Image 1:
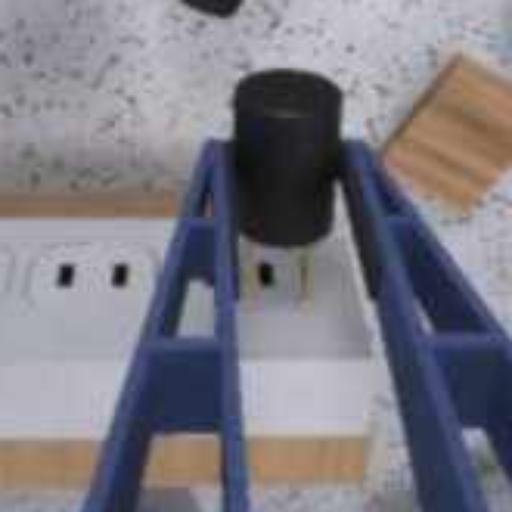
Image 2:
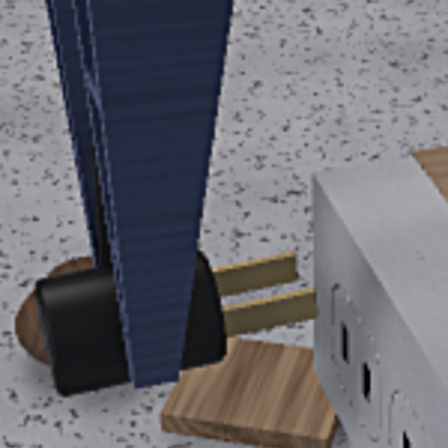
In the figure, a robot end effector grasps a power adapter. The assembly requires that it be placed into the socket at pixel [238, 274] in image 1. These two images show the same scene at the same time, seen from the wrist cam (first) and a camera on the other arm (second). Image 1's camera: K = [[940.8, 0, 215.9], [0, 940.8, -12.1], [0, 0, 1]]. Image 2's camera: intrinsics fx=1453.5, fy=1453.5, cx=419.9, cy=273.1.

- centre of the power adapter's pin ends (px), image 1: [277, 292]
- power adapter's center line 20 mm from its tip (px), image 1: [281, 214]
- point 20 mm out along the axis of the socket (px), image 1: [241, 203]
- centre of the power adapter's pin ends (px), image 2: [306, 283]
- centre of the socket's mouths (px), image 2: [355, 362]
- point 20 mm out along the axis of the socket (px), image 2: [256, 383]
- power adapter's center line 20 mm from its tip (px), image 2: [204, 305]
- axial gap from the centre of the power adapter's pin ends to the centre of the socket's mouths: 7.6 mm
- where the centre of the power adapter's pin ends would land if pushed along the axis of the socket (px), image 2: [344, 277]
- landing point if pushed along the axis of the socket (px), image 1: [276, 320]

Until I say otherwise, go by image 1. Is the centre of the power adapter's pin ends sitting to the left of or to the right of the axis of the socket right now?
right

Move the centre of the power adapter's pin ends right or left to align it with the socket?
left

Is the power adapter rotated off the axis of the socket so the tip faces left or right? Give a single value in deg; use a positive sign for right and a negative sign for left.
0

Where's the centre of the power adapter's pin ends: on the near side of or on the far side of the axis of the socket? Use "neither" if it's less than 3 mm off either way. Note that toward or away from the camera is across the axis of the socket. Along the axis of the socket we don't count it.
near side

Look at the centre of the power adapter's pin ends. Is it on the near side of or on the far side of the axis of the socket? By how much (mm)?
14.6 mm to the near side
